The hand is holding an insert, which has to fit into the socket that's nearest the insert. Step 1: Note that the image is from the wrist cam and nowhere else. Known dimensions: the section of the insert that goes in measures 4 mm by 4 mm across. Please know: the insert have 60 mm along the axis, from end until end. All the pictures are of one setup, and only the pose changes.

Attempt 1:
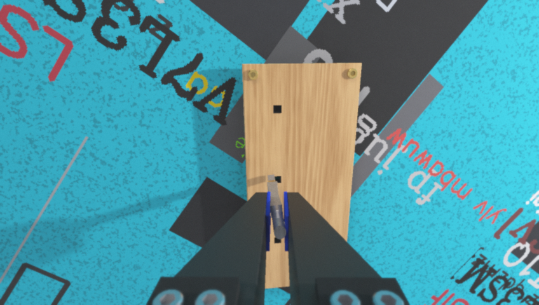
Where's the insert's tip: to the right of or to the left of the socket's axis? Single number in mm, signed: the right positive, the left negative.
-3
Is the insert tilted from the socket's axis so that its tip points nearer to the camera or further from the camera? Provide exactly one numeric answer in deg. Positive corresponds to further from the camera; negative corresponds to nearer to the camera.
1.1
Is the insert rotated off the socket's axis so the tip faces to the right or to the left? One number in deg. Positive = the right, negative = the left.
3.1
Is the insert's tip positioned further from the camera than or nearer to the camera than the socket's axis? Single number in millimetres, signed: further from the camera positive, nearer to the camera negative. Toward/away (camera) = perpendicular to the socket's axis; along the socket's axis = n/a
-3
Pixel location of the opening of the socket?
[277, 179]
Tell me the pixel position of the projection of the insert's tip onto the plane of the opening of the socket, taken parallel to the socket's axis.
[270, 176]

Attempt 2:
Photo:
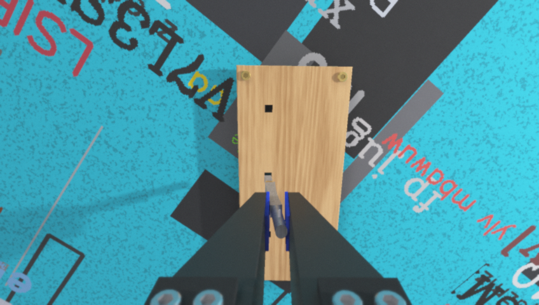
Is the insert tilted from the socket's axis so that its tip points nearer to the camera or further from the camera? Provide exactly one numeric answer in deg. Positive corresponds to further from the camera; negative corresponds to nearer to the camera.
0.7
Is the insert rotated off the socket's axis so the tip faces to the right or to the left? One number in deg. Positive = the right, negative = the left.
-7.0
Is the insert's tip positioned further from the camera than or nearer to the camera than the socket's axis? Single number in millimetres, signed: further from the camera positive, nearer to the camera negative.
-3
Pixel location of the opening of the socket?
[268, 175]
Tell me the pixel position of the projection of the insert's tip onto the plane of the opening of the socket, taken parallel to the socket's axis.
[268, 171]

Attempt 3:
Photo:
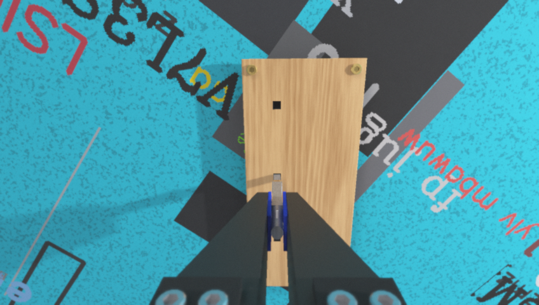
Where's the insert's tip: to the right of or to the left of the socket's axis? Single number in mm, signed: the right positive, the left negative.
0
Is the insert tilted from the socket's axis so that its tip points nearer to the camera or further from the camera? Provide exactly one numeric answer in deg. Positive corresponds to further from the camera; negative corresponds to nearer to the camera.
0.0
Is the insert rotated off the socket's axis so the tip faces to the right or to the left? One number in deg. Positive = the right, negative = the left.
0.0
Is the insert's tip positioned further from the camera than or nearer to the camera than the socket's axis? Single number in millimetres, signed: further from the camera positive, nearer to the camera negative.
0
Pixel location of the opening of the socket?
[277, 176]
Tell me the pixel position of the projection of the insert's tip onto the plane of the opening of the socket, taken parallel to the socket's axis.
[277, 176]
